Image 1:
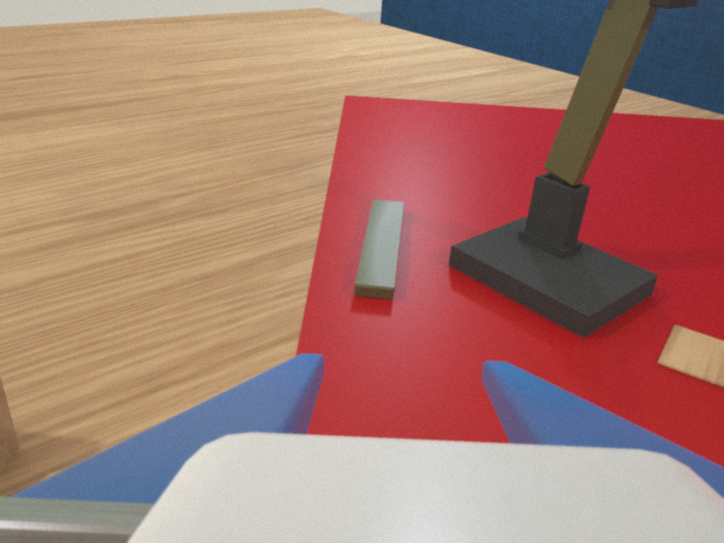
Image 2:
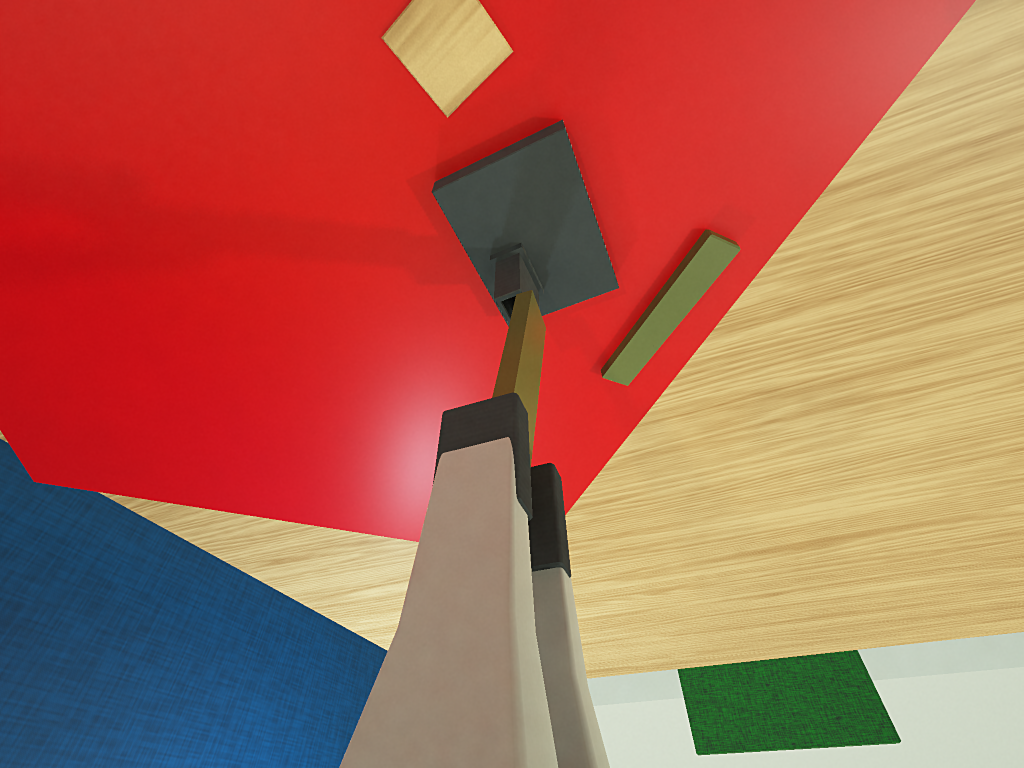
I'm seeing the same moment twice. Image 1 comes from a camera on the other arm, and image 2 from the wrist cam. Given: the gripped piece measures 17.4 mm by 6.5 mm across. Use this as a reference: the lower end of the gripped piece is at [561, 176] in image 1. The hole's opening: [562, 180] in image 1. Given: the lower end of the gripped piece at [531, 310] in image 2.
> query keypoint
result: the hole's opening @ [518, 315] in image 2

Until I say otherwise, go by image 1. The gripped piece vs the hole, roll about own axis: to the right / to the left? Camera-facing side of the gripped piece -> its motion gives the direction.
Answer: left
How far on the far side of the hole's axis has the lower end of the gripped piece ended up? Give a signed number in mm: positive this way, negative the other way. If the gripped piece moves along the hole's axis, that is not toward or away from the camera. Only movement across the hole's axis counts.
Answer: -7.7
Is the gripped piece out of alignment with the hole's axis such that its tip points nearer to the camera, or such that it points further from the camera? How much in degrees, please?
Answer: further, 2 deg
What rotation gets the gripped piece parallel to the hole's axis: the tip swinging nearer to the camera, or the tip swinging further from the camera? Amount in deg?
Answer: nearer, 2 deg
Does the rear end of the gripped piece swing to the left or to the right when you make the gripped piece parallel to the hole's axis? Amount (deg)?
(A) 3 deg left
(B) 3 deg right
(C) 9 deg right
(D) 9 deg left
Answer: D
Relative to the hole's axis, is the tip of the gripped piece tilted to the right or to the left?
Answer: left
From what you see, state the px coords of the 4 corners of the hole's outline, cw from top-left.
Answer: [542, 176], [551, 173], [583, 185], [575, 188]
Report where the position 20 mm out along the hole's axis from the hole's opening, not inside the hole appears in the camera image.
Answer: [572, 139]
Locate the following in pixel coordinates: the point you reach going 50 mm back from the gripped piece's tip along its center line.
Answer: [606, 68]
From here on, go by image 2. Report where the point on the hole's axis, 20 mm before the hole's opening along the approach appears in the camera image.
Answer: [518, 346]
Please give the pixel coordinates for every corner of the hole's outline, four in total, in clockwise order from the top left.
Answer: [501, 301], [517, 295], [534, 328], [519, 333]
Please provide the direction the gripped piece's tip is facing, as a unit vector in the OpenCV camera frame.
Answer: [0.11, -0.60, 0.79]
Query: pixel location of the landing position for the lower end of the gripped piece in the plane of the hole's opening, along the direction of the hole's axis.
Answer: [531, 303]
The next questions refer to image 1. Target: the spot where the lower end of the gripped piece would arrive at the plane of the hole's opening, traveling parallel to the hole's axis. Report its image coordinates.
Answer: [559, 186]
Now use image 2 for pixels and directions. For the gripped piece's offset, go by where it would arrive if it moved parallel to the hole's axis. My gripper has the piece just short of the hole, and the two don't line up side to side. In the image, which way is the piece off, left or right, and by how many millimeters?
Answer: Right, 5.5 mm
